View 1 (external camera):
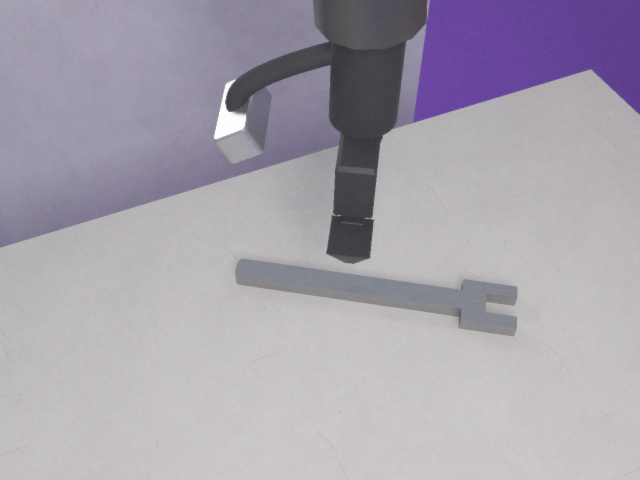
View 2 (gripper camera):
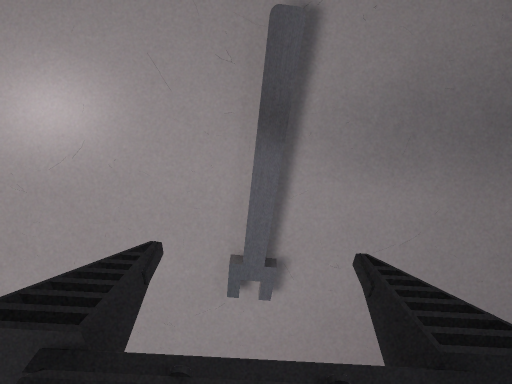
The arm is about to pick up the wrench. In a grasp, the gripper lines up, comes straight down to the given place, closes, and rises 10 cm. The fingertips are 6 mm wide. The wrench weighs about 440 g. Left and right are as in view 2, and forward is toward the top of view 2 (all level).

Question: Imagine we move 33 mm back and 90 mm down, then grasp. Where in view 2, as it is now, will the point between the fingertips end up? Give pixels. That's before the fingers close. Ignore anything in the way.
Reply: [260, 205]

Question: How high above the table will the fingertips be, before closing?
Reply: 5 mm

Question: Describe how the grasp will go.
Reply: It's held firmly, and lifts cleanly.

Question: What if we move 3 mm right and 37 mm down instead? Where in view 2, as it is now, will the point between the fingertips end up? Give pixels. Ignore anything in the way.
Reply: [265, 205]

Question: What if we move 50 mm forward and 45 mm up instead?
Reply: [257, 209]

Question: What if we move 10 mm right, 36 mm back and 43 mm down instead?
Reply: [275, 249]

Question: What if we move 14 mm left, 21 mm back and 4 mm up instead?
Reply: [225, 296]

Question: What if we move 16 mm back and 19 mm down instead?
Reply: [259, 250]

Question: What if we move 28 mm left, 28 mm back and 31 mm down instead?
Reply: [210, 252]

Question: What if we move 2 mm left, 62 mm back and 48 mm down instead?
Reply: [256, 273]
